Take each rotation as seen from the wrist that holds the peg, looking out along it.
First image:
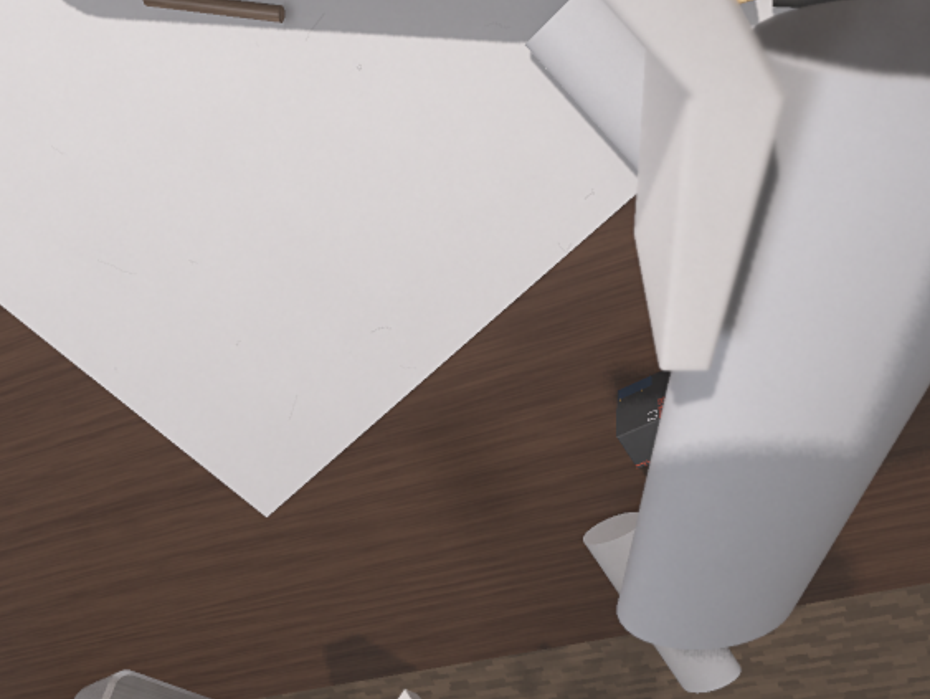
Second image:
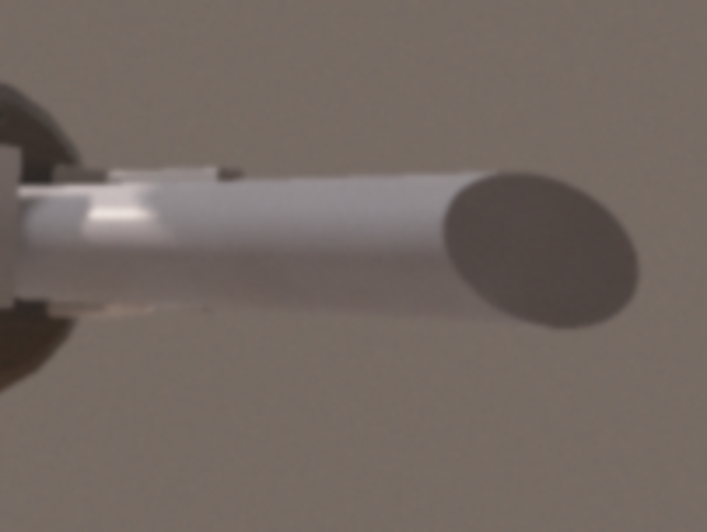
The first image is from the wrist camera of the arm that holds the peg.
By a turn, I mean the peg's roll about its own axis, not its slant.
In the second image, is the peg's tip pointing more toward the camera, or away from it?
toward
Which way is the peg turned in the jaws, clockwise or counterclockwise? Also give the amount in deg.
8° counterclockwise
